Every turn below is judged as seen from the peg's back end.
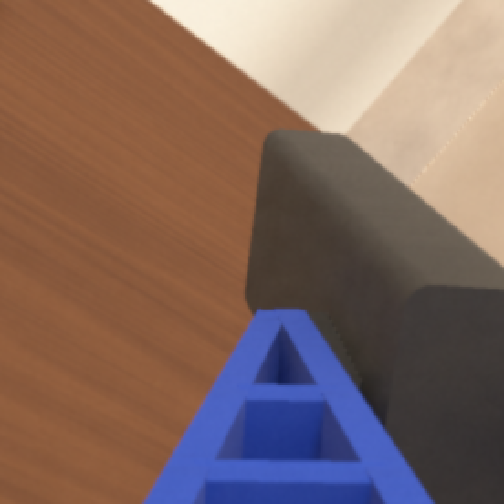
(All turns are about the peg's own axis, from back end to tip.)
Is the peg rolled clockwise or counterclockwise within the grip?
clockwise
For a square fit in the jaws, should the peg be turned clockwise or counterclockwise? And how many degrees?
counterclockwise, 4 deg
